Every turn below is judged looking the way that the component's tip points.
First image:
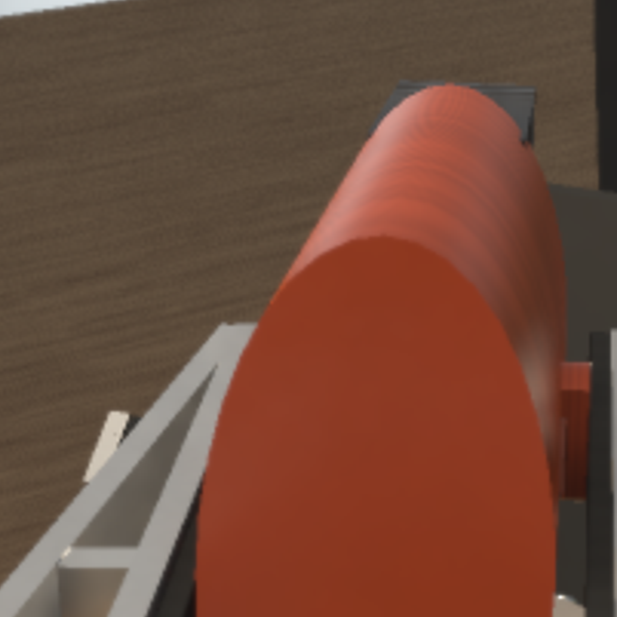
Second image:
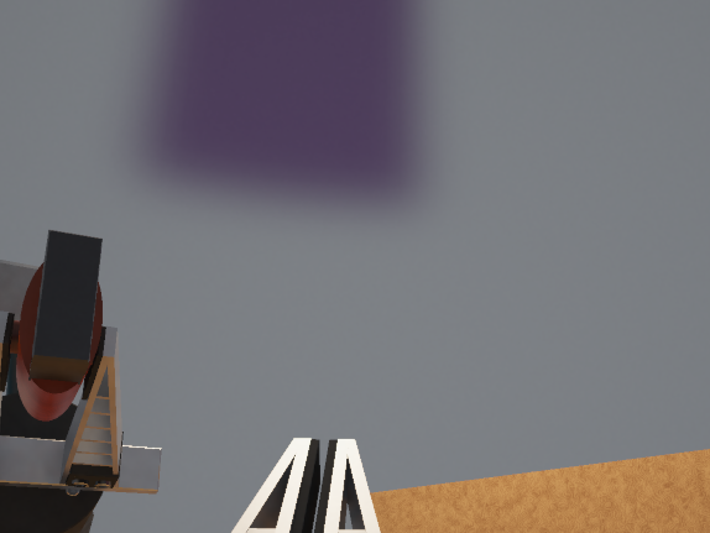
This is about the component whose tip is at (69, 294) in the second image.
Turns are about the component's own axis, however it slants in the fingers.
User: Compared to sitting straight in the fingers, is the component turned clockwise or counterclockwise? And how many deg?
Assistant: clockwise, 1.5 degrees

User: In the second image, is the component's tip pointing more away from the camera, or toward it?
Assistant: toward

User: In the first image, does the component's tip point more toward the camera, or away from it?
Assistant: away
